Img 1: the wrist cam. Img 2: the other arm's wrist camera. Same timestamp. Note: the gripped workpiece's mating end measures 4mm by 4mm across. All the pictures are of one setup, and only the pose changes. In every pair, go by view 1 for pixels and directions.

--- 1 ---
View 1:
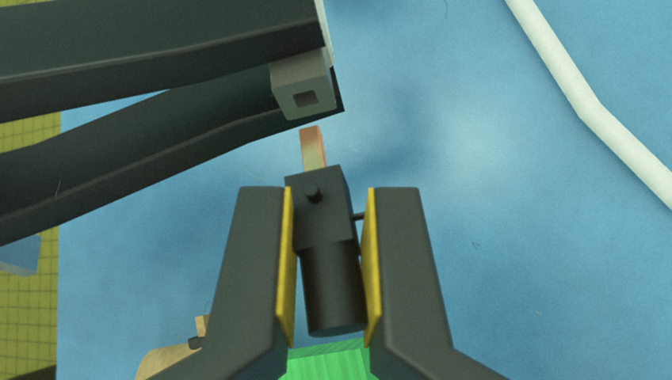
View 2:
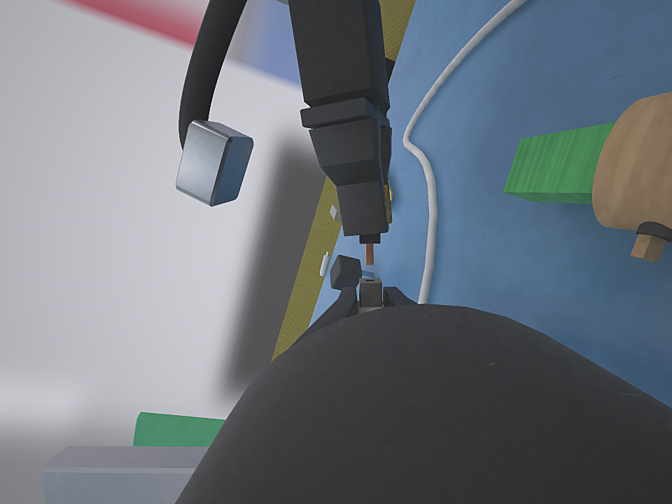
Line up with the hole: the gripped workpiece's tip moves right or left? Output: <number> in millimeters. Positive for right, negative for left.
0
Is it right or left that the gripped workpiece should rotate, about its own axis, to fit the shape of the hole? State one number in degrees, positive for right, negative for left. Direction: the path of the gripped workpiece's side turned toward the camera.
0
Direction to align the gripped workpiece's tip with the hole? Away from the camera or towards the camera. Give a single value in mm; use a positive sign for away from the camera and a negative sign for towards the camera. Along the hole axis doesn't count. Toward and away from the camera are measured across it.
0
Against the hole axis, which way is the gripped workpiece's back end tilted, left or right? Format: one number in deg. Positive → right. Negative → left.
0
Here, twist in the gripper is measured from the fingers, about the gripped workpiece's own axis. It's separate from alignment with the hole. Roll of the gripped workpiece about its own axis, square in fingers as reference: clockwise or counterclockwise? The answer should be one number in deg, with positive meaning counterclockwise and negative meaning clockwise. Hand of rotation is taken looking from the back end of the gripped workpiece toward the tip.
+12
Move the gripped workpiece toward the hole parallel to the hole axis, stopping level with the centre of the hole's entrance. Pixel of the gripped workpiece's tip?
(305, 98)

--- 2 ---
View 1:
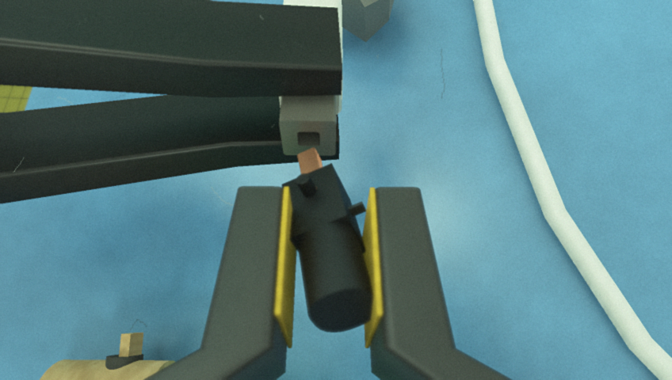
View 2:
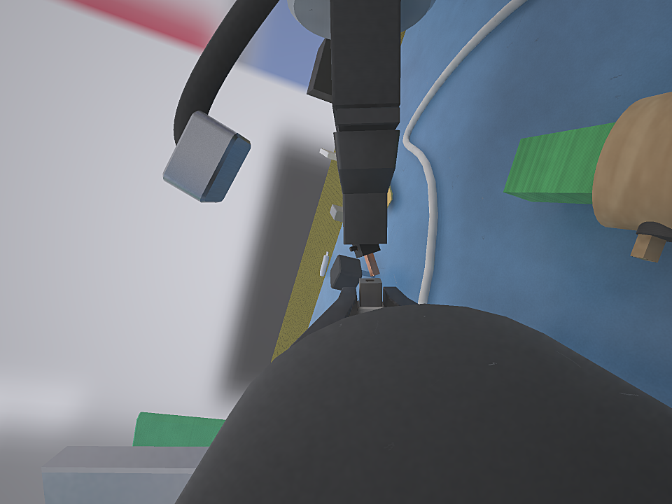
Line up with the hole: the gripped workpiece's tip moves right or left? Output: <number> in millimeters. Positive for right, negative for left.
0
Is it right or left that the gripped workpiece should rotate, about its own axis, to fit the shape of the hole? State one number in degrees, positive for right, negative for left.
+20
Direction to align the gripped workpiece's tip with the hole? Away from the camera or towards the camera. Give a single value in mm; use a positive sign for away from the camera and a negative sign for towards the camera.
-3
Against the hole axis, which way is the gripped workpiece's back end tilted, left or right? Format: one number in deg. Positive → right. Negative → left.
+9
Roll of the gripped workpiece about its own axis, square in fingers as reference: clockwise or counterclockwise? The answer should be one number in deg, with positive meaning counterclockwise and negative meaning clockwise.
+22
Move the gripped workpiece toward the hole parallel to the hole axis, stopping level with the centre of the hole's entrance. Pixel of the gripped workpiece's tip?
(309, 147)

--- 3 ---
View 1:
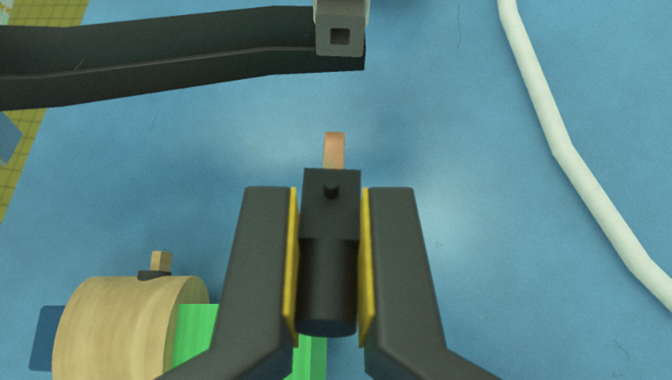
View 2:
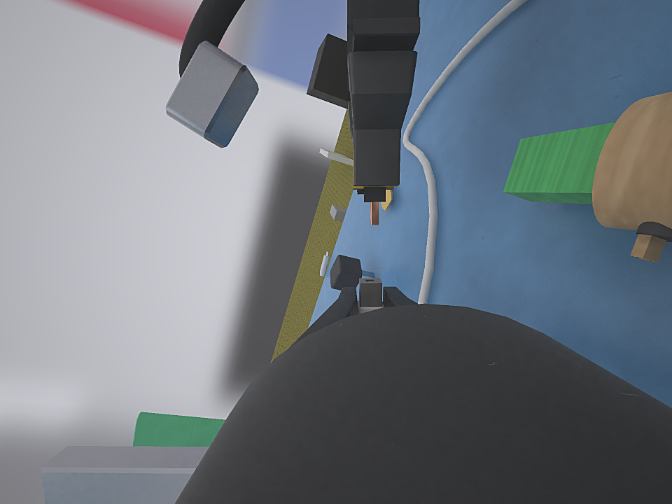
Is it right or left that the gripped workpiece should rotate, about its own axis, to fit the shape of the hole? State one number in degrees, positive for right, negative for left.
0
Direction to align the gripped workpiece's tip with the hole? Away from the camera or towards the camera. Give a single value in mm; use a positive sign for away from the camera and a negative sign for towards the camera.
-2
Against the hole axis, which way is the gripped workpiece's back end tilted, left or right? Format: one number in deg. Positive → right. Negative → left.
0
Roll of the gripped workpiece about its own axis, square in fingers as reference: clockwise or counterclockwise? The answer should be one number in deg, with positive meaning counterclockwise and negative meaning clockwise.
0
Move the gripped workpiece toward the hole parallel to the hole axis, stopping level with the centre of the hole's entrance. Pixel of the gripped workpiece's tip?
(339, 45)
